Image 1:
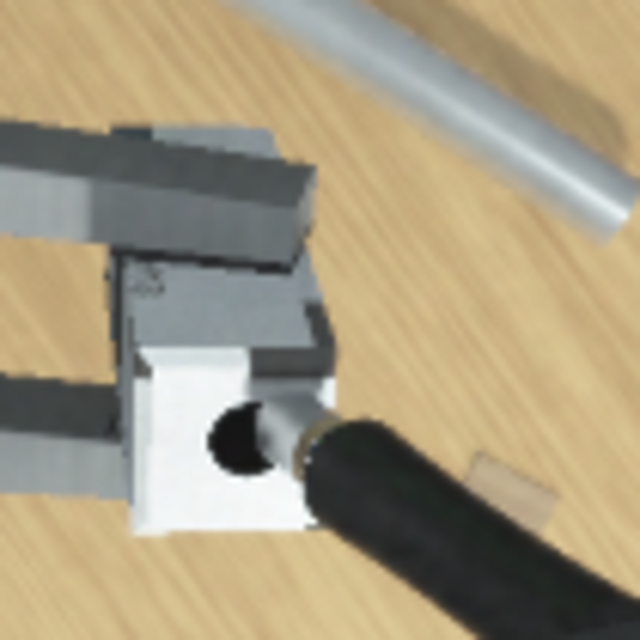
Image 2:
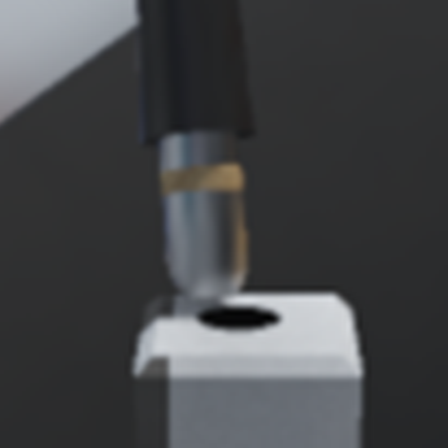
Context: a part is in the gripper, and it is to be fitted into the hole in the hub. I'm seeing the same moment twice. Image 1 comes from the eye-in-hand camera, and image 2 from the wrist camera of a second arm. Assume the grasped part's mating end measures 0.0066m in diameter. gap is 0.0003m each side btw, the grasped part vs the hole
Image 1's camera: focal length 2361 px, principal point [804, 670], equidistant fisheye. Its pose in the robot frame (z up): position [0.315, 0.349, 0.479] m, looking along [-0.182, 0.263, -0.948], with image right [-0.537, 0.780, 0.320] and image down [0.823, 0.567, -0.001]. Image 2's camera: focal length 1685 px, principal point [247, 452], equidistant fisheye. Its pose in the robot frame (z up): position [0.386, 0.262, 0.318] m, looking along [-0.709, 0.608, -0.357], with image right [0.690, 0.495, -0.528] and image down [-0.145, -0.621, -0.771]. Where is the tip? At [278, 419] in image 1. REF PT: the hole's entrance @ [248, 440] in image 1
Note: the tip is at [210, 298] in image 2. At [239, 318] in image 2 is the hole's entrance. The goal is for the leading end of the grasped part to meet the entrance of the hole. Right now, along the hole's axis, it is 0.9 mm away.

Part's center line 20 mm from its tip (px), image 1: [393, 504]
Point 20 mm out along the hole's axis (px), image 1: [273, 553]
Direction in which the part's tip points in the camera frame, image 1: [-0.62, -0.41, 0.67]
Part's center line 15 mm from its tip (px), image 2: [196, 122]
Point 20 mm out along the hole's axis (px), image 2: [238, 80]
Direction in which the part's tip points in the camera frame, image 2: [0.08, 1.00, 0.05]
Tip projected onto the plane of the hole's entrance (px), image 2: [210, 308]
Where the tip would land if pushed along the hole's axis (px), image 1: [277, 414]
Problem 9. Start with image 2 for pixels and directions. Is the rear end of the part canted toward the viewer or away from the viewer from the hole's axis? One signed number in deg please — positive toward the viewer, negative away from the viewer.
-21
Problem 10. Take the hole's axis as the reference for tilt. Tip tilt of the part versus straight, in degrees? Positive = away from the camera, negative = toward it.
-21°
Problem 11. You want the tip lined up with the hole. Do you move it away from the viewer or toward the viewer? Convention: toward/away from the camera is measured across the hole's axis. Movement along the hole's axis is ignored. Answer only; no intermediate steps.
Toward
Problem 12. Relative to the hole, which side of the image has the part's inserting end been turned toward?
Right
